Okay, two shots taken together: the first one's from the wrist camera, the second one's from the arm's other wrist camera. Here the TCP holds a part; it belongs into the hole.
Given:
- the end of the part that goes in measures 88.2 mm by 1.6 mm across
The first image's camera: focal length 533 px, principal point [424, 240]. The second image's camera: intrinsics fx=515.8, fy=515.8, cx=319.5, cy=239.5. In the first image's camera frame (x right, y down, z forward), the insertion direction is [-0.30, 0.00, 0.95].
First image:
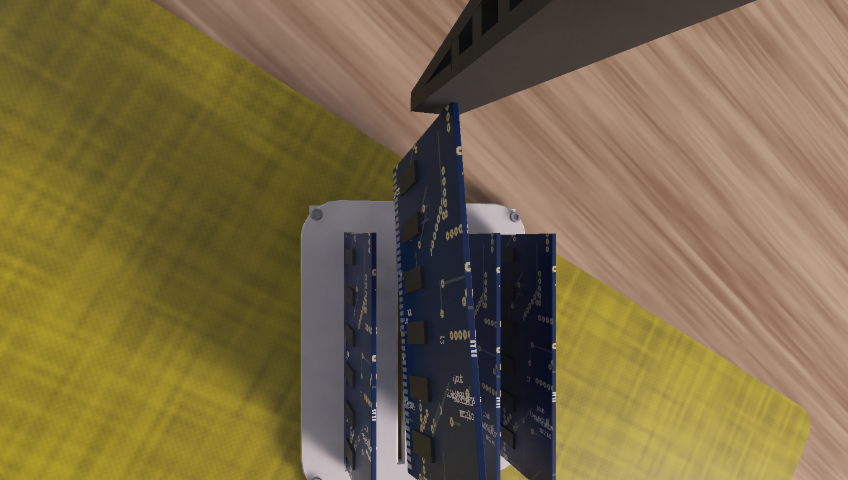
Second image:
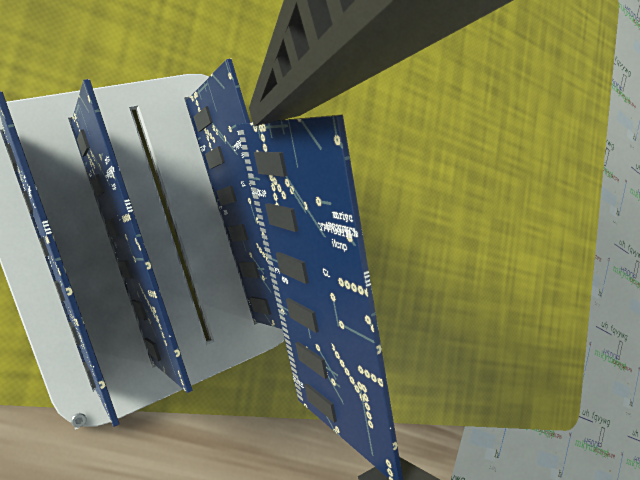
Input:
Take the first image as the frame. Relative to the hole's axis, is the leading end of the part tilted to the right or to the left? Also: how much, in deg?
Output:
left, 1 degree
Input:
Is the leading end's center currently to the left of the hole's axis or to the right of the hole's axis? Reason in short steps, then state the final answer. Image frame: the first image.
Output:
Leading end at [402, 313], hole at [400, 348]
Gap along the axis ≈ 47.7 mm
Pushed straight in, it lands at [369, 297]
Its miss has a component of 31.5 px to the left
Scale that way ≈ 2.54 px/mm
Offset = 31.5 / 2.54 = 12.4 mm
Final answer: left
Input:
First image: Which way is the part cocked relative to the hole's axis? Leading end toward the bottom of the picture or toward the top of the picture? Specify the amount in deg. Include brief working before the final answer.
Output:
Leading end at [402, 313]
50 mm back along its center line: [468, 299]
If it were straight, that would be at [466, 346]
The difference has a component of 45.5 px toward the top of the picture
At about 4.83 px/mm, that's 45.5 / 4.83 = 9.4 mm
Its back end leans asin(9.4 / 50) = 11° that way, so its leading end points toward the bottom of the picture
Final answer: down, 11 degrees
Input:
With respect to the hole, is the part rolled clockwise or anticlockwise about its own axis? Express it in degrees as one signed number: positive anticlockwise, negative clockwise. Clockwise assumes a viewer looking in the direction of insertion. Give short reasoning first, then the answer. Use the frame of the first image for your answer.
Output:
Across its leading end, its midline runs from [395, 177] to [409, 464]
Matched to the hole, that would run from [395, 177] to [409, 464]
So it's rolled about 0°
Final answer: 0
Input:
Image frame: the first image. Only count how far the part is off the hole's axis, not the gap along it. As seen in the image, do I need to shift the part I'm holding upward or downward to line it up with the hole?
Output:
downward
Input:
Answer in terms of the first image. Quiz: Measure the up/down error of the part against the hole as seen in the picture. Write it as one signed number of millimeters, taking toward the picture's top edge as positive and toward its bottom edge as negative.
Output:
+20.1 mm
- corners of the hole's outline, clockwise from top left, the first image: [398, 238], [403, 238], [403, 457], [398, 458]
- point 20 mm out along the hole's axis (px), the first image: [415, 359]
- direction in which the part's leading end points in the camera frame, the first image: [-0.31, 0.19, 0.93]
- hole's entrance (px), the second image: [173, 228]
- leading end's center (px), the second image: [272, 272]
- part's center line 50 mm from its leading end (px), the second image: [372, 320]
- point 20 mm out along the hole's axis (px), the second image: [187, 225]
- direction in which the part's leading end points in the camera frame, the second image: [-0.51, -0.15, 0.84]
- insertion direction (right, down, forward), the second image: [-0.49, 0.03, 0.87]
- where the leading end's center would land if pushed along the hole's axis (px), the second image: [220, 269]
